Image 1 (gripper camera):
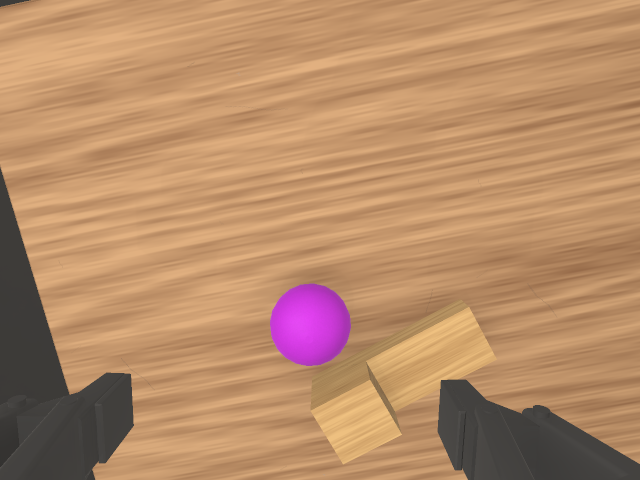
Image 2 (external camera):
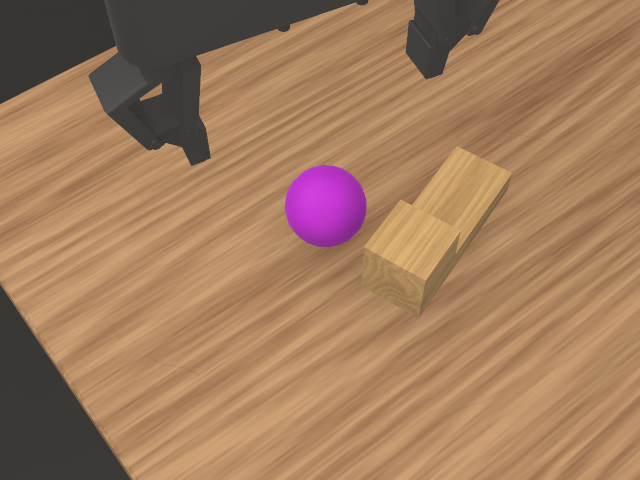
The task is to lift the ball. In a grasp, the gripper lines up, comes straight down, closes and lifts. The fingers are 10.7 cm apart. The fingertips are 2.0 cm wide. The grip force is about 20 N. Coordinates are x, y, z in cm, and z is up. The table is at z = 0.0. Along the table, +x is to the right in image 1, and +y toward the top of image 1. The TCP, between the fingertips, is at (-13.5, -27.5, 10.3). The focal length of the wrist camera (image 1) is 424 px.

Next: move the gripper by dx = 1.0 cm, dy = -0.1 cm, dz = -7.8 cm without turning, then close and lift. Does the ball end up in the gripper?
Yes.
